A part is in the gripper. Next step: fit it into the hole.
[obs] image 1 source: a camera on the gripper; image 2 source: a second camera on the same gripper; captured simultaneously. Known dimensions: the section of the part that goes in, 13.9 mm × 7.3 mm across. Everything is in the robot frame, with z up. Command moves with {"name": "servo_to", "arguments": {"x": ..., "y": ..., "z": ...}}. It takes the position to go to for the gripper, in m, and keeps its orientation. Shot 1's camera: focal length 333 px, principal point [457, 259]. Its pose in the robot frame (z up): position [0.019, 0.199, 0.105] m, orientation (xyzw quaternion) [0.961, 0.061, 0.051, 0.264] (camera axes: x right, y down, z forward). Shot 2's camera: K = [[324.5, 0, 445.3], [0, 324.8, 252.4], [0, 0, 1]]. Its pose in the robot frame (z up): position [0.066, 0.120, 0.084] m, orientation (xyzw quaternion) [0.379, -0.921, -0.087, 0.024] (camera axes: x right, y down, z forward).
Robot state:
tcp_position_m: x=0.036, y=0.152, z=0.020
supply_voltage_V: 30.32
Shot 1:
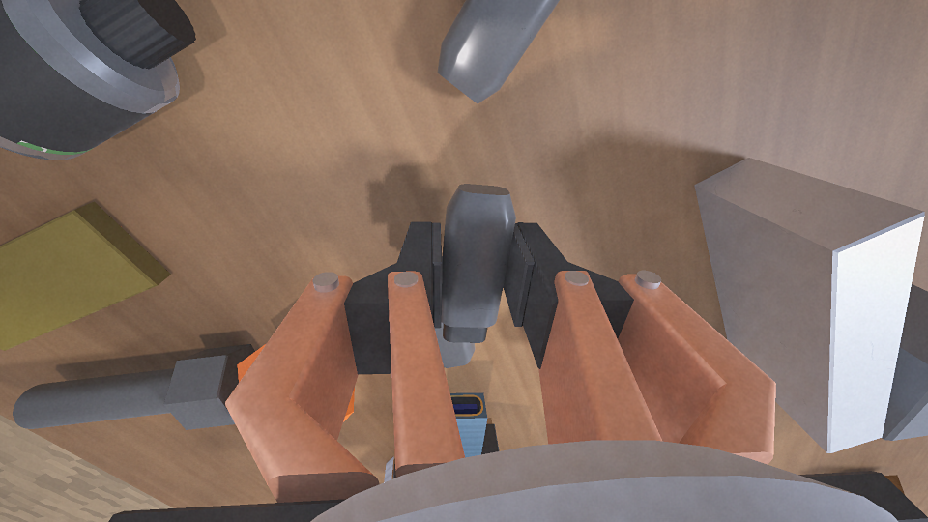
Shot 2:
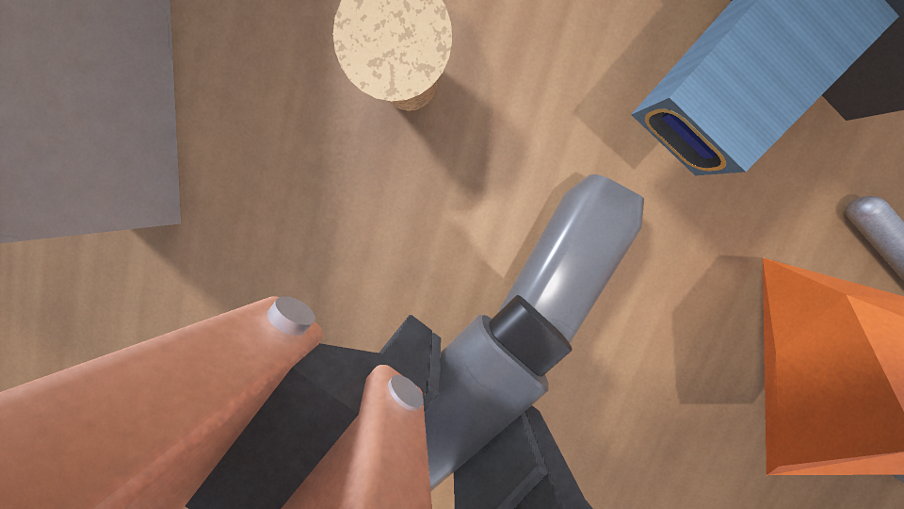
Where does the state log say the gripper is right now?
x=0.036, y=0.152, z=0.020
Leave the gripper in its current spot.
{"name": "servo_to", "arguments": {"x": 0.036, "y": 0.152, "z": 0.020}}
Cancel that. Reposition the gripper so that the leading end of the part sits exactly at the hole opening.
{"name": "servo_to", "arguments": {"x": 0.042, "y": 0.112, "z": 0.017}}
